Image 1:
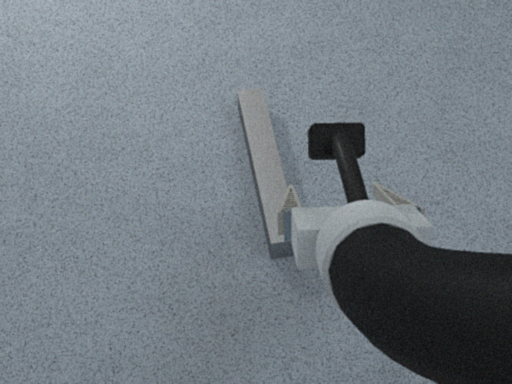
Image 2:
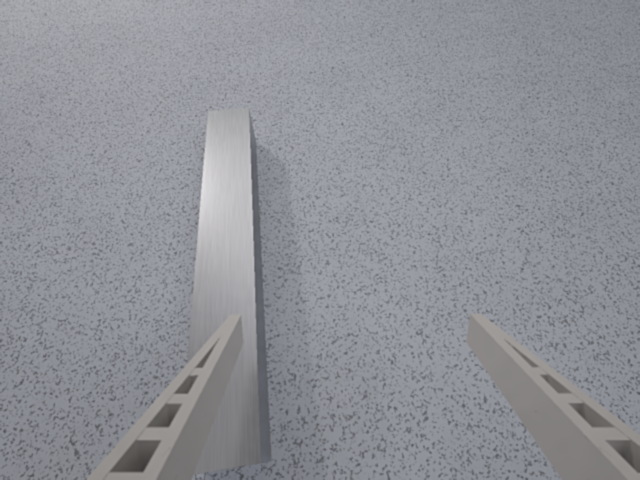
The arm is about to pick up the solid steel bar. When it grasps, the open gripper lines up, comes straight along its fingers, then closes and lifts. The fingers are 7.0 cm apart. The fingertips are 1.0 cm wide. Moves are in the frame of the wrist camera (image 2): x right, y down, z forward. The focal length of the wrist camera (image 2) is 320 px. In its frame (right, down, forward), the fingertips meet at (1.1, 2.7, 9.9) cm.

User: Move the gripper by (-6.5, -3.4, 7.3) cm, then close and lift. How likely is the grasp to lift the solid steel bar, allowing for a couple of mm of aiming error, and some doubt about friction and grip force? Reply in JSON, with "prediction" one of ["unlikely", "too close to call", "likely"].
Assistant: {"prediction": "likely"}

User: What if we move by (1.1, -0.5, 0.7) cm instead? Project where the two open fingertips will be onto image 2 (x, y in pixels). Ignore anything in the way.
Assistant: (279, 306) and (489, 306)

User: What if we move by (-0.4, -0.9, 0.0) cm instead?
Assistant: (228, 299) and (454, 299)

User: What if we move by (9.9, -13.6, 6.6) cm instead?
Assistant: (463, 32) and (598, 30)
